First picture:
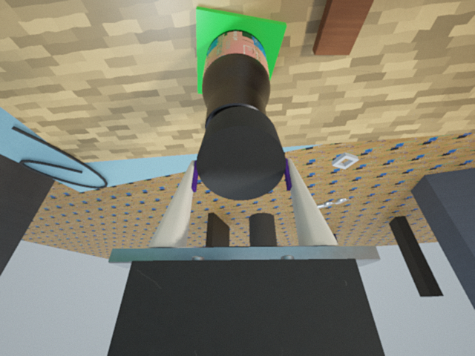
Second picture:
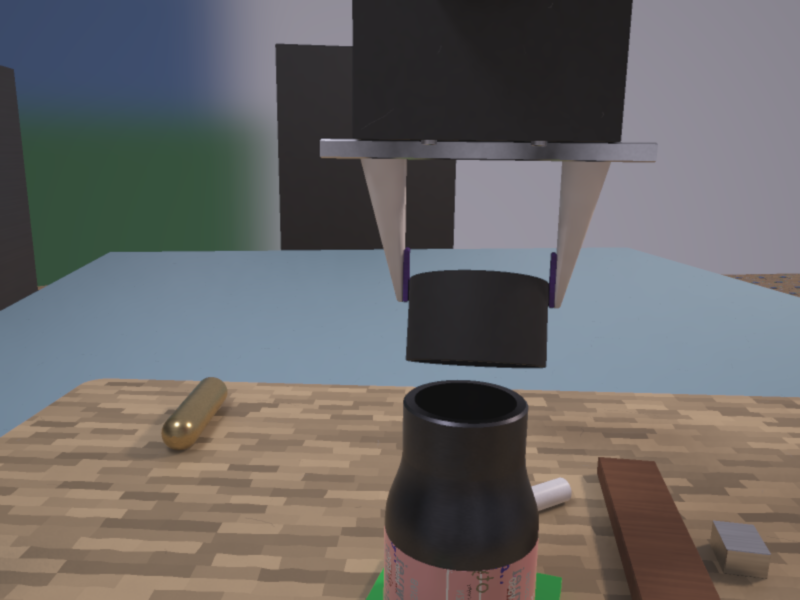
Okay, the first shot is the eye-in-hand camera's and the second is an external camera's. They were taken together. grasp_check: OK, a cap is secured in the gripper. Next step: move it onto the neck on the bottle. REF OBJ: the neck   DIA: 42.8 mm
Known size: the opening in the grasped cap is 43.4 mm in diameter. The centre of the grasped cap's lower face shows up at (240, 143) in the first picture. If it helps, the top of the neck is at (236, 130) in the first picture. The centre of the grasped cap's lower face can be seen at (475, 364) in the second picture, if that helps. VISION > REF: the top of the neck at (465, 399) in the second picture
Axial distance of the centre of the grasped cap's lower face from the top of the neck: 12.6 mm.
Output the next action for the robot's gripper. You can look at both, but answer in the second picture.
Swing the cap's tail end 20 degrees to the near side, pivoting on its leading end. Shift the cap 2.8 mm left and 0.8 mm to the near side. Then guide it straight on.
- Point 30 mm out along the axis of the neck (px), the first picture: (236, 166)
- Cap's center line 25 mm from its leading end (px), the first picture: (240, 164)
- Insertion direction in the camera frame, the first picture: [0.00, -0.84, 0.54]
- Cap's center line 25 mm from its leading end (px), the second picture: (477, 291)
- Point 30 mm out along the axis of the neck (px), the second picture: (468, 314)
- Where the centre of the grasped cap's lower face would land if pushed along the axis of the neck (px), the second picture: (473, 399)
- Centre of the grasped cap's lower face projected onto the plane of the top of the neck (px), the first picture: (240, 129)
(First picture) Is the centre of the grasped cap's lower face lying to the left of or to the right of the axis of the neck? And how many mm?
Right, 2.8 mm
